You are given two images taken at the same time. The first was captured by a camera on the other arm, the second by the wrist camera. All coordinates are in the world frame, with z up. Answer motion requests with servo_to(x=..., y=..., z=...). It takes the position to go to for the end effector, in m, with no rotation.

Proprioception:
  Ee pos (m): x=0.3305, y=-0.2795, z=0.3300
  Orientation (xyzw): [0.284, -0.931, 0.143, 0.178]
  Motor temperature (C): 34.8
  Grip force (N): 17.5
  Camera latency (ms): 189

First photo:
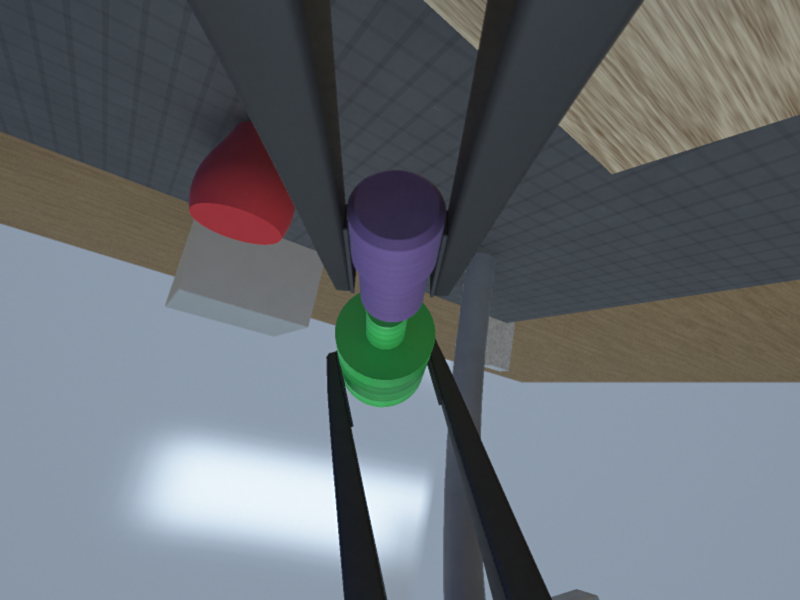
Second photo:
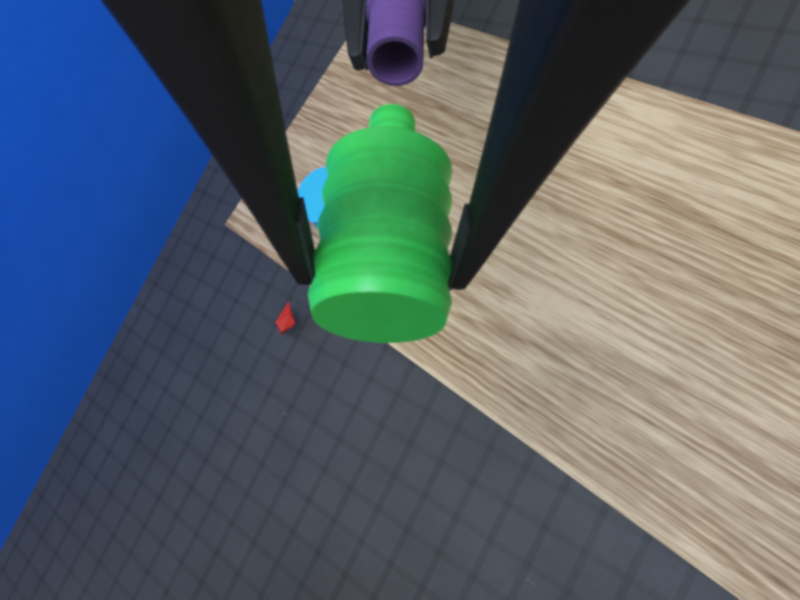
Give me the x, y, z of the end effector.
x=0.3305, y=-0.2795, z=0.3300
